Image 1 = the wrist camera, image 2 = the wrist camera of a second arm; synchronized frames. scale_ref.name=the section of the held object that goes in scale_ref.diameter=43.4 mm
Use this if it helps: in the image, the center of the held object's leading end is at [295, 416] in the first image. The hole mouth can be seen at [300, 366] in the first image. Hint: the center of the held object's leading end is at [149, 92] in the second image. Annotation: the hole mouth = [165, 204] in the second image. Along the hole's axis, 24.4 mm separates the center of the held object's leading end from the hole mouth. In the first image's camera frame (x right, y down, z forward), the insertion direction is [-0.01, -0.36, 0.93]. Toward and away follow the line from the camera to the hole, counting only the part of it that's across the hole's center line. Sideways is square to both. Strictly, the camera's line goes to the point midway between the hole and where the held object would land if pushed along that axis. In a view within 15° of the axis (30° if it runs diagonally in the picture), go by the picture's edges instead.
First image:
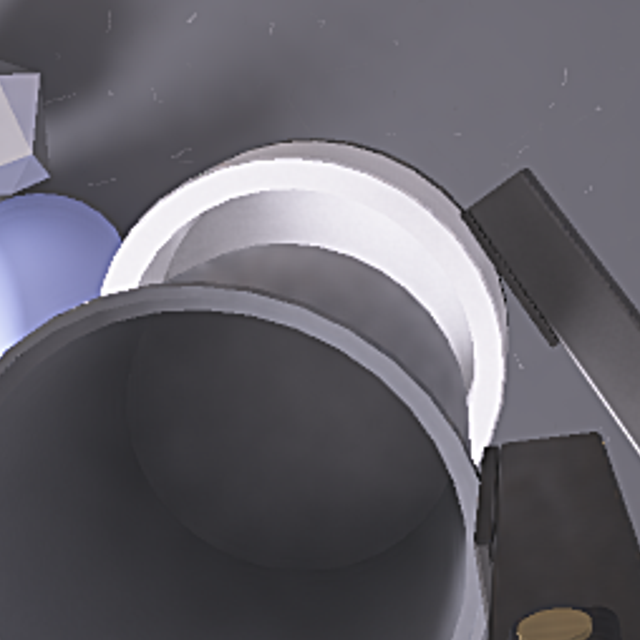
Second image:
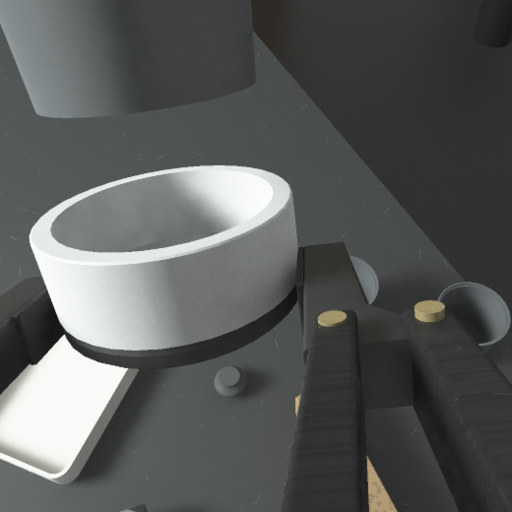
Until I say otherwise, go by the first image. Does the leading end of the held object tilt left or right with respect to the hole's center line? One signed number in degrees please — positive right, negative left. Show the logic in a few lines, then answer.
Leading end at [295, 416]
30 mm back along its center line: [247, 502]
If it were straight, that would be at [247, 502]
The difference has a component of 0.0 px right
At about 9.82 px/mm, that's 0.0 / 9.82 = 0.0 mm
Its tail end leans asin(0.0 / 30) = 0° that way
Answer: 0
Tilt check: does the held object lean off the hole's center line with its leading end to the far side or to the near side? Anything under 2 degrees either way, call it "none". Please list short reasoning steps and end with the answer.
Leading end at [295, 416]
30 mm back along its center line: [247, 502]
If it were straight, that would be at [247, 502]
The difference has a component of 0.0 px to the far side
At about 8.84 px/mm, that's 0.0 / 8.84 = 0.0 mm
Its tail end leans asin(0.0 / 30) = 0° that way
Answer: none
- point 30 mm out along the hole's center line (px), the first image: [260, 430]
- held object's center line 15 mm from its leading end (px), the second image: [131, 9]
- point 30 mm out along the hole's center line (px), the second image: [132, 63]
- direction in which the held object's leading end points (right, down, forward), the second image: [0.10, 0.87, 0.48]
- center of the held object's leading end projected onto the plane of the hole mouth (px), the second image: [174, 206]
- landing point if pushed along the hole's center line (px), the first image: [323, 366]
